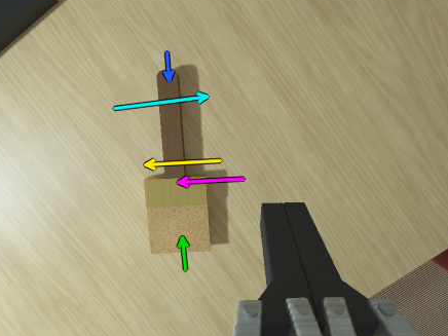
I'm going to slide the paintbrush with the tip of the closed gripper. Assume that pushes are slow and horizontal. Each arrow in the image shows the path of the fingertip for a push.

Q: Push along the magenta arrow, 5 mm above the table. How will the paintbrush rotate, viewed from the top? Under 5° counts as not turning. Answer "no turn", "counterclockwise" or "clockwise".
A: no turn
